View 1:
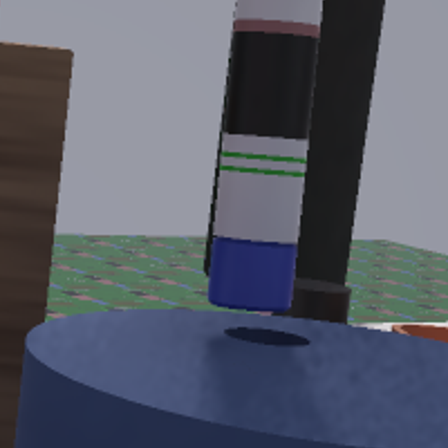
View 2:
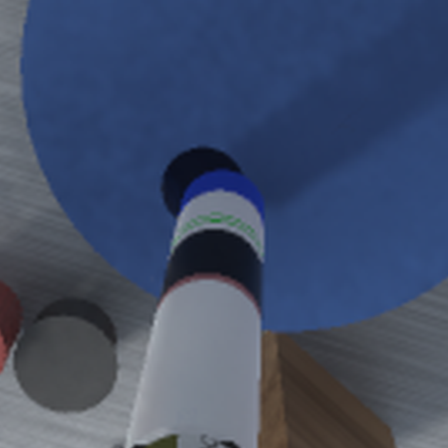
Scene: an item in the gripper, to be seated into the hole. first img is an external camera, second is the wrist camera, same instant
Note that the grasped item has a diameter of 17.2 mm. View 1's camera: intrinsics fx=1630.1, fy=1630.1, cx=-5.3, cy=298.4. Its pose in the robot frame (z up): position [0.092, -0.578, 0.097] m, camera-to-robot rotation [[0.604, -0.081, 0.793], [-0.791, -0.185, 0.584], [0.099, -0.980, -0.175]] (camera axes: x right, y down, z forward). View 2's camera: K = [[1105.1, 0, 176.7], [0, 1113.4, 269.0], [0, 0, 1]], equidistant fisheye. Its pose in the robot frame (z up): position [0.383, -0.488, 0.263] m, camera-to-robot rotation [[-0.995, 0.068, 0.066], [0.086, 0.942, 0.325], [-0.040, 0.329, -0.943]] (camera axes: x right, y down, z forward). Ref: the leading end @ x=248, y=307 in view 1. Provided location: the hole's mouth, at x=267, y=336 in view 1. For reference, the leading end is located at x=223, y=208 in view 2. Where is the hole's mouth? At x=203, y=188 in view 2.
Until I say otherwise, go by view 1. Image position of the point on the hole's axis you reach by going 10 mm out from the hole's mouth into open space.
x=273, y=289

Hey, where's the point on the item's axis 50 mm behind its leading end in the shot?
x=273, y=62

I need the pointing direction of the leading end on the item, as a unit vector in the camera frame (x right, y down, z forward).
[-0.08, 0.99, 0.11]

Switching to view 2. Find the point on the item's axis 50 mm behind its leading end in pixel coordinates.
x=210, y=309

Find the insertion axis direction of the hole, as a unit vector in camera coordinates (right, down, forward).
[0.04, -0.33, 0.94]

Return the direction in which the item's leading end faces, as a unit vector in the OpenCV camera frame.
[0.08, -0.38, 0.92]

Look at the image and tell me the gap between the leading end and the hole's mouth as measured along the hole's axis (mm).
6.0 mm

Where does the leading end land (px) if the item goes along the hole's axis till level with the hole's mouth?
x=223, y=200

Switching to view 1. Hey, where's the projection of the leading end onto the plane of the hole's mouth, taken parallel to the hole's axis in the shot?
x=244, y=335

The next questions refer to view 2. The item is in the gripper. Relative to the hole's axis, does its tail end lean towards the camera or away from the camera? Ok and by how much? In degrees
Away, 3°

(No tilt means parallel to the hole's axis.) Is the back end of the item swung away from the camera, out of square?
Yes

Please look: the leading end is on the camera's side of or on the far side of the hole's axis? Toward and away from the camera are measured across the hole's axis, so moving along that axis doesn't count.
Far side

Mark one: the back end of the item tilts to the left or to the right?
left
